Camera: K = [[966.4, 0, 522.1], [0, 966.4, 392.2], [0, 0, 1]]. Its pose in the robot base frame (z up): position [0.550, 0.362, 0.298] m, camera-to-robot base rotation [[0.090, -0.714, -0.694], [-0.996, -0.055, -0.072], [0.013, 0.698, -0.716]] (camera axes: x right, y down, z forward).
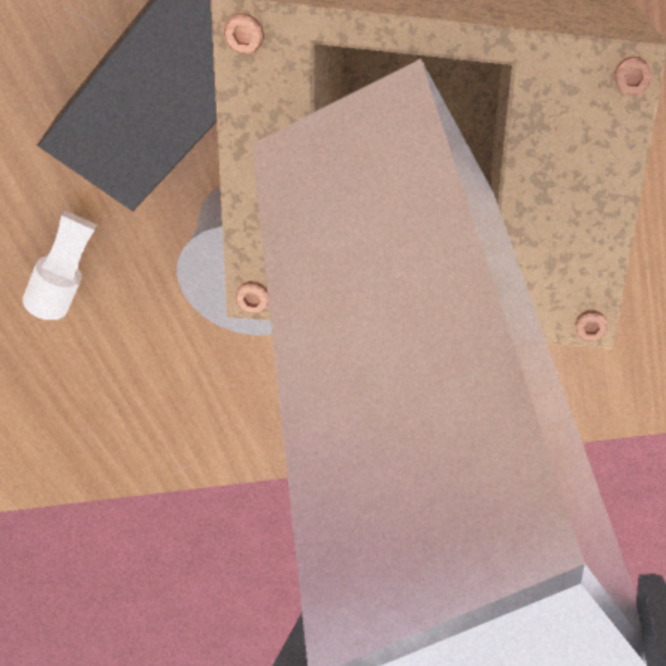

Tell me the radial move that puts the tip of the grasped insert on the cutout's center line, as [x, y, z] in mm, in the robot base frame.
[0.1, -4.7, 0.0]
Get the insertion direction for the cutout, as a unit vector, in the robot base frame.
[-0.23, 0.01, -0.97]
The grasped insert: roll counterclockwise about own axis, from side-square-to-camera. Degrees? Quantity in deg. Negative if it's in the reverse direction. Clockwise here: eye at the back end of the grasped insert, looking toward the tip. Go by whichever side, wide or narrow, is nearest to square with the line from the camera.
16.5
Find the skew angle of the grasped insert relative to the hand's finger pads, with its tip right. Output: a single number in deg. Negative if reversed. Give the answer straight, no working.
-11.7
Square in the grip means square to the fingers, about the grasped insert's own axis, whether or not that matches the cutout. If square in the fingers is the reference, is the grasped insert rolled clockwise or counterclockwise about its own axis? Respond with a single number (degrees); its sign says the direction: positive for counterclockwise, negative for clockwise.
22.2
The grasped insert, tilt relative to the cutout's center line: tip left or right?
left
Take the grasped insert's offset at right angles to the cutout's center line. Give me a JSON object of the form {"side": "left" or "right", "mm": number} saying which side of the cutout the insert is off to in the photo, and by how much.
{"side": "left", "mm": 5}
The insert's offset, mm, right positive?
-5 mm
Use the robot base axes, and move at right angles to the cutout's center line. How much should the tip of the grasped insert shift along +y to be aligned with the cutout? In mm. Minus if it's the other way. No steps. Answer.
-5
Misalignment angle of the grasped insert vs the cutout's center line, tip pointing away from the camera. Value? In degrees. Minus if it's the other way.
-14.5
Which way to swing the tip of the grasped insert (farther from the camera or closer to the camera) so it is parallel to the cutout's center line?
farther
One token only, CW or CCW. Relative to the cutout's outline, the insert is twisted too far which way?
CCW
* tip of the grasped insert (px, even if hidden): (378, 166)
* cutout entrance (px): (408, 152)
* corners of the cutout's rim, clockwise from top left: (313, 44), (512, 65), (493, 247), (313, 231)
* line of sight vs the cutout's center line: 17.8°
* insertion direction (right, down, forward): [-0.04, -0.52, 0.85]
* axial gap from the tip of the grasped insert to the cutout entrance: 9 mm
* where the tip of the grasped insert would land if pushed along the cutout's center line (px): (382, 150)
